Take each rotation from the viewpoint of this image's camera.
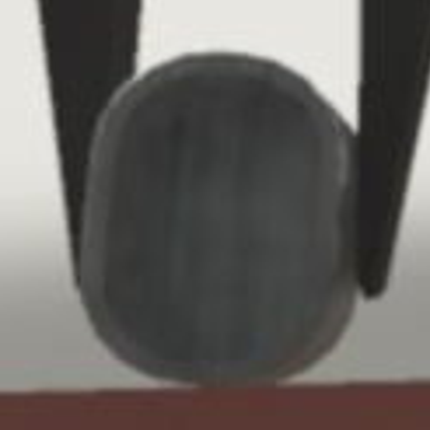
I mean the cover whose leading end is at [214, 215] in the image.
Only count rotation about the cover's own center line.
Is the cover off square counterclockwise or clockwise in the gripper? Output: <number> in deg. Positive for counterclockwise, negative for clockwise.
-6
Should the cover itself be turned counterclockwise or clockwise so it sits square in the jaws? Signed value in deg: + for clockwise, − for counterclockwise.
-6
